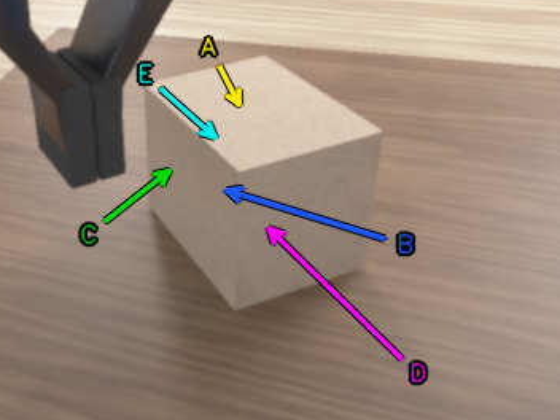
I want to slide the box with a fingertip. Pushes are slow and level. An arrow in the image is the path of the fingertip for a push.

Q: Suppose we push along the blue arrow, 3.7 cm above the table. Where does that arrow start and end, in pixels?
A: From [383, 238] to [227, 190]

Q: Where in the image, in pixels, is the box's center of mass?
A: [251, 173]

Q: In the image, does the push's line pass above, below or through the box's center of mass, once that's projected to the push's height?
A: Below it

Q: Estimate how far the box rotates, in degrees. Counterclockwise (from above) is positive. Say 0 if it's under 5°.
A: -25
